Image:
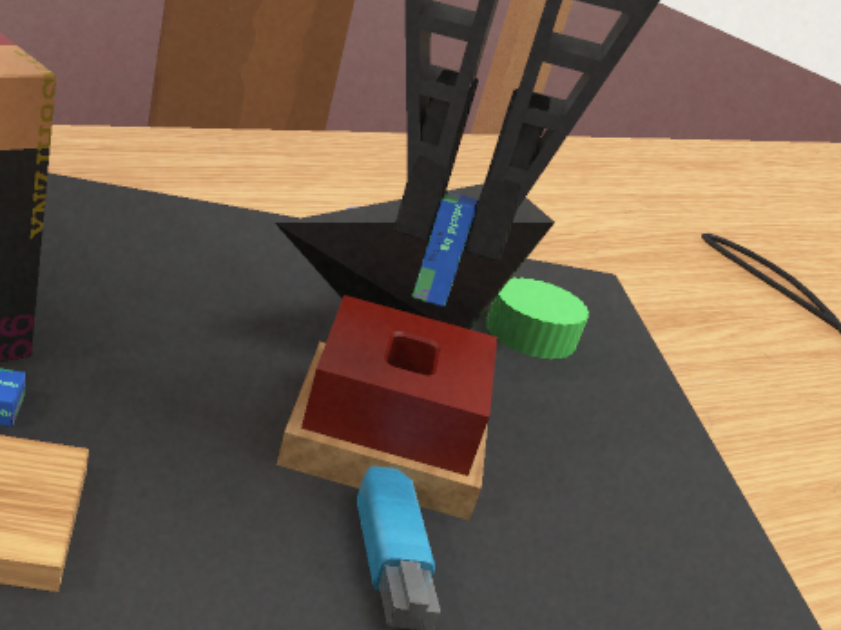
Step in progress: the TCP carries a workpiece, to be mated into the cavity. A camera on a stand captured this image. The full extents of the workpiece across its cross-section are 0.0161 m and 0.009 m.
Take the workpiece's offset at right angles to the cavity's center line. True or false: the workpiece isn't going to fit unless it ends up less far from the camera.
False
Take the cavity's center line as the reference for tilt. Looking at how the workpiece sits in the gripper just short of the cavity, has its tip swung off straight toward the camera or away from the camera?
Its tip has swung 12° toward the camera.
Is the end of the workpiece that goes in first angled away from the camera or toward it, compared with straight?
toward
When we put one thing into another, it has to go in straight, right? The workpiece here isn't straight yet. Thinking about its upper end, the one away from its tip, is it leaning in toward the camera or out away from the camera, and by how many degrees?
Out away from the camera, 12 degrees.
